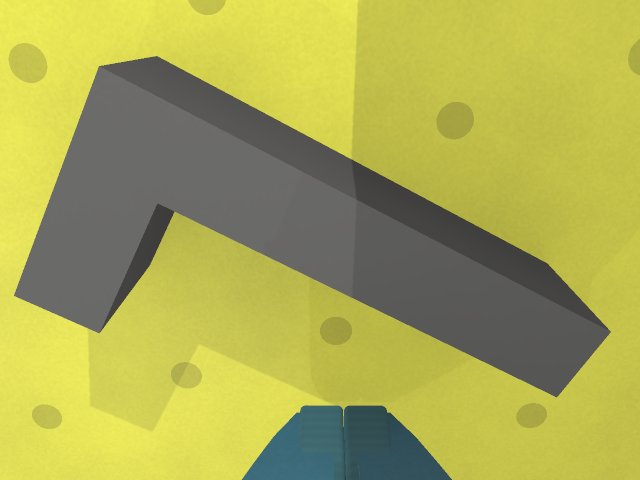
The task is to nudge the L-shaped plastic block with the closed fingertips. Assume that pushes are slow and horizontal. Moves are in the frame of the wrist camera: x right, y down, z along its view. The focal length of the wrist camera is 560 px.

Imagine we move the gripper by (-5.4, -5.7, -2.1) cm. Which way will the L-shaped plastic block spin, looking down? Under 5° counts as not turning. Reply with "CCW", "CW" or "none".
CW

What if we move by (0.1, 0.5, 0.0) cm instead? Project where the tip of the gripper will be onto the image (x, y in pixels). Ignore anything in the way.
(349, 462)

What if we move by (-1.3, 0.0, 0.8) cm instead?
(287, 428)
